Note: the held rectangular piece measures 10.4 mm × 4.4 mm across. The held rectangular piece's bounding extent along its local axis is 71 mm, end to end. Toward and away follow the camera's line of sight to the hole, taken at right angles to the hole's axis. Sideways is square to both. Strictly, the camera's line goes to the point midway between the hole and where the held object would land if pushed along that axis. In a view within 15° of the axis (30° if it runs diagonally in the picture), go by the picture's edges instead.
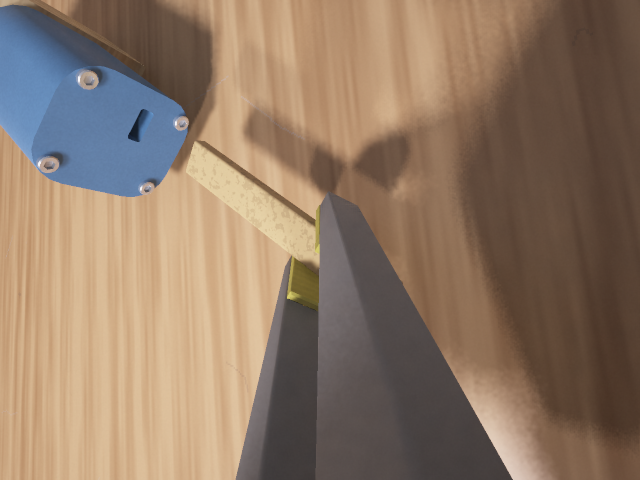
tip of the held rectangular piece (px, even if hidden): [195, 156]
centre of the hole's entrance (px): [140, 125]
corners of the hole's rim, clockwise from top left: [141, 108], [154, 113], [139, 142], [126, 138]
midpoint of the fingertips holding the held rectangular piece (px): [319, 235]
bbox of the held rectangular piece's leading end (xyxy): [185, 140, 204, 171]
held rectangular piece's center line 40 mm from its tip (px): [291, 228]
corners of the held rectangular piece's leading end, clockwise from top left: [194, 140], [204, 141], [195, 171], [185, 171]
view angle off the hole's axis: 37 degrees
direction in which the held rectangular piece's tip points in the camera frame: [-0.74, -0.55, 0.39]
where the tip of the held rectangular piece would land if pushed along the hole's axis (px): [150, 119]
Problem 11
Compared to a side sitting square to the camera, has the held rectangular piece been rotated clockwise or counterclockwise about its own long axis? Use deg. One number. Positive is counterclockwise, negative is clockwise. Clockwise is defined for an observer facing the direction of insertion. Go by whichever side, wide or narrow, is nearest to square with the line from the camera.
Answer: 27
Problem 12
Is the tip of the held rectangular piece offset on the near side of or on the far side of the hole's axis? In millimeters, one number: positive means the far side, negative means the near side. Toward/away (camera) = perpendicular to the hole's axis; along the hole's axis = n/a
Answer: 1.1
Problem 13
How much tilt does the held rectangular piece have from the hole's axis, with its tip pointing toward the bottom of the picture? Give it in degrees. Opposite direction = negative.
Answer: 2
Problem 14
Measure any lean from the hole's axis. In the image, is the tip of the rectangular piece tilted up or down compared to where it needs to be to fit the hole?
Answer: down
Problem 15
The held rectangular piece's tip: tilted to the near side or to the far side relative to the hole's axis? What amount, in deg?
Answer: near side, 2 degrees
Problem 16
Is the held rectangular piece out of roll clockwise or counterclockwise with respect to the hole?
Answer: counterclockwise
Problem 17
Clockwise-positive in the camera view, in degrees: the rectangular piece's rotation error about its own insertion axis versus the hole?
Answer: -14°
